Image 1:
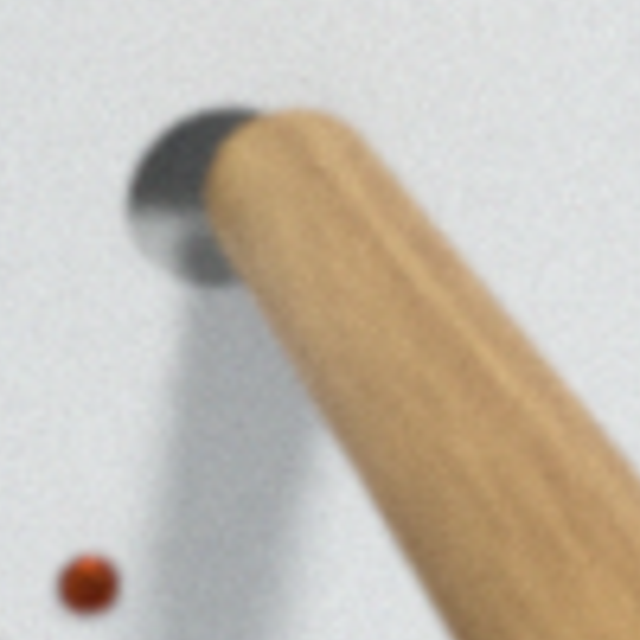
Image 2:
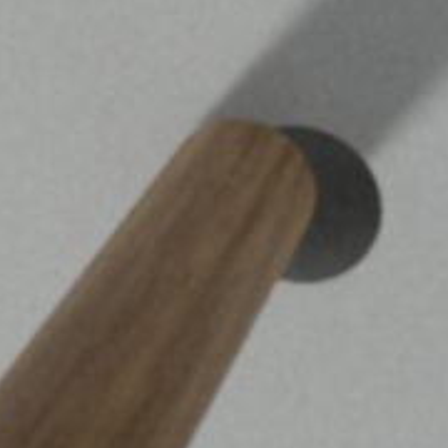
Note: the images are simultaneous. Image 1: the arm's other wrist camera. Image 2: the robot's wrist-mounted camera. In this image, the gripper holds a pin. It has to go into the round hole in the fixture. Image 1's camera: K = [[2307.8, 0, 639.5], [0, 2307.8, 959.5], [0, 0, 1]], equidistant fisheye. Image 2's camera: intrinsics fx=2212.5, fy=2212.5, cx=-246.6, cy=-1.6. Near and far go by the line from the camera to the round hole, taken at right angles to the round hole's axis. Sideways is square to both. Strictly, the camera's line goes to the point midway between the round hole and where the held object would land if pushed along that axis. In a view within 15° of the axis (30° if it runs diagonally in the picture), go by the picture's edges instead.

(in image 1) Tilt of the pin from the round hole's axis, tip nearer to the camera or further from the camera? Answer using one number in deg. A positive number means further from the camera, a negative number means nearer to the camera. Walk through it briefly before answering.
Tip at (288, 183)
50 mm back along its center line: (557, 572)
If it were straight, that would be at (558, 604)
The difference has a component of 27.8 px nearer to the camera
At about 19.78 px/mm, that's 27.8 / 19.78 = 1.4 mm
Its tail end leans asin(1.4 / 50) = 2° that way, so its tip points further from the camera
Final answer: 2
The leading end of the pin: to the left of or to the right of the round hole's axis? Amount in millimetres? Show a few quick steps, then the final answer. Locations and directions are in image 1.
Tip at (288, 183), round hole at (222, 198)
Gap along the axis ≈ 0.3 mm
Pushed straight in, it lands at (287, 182)
Its miss has a component of 63.8 px to the right
Scale that way ≈ 17.09 px/mm
Offset = 63.8 / 17.09 = 3.7 mm
Final answer: Right, 3.7 mm
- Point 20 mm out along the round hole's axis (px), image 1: (298, 331)
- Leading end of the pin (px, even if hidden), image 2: (244, 183)
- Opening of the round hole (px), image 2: (298, 205)
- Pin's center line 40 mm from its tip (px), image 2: (100, 406)
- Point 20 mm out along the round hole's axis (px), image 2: (245, 297)
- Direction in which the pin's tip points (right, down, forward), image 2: [0.39, -0.23, 0.89]
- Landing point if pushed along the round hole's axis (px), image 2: (245, 182)
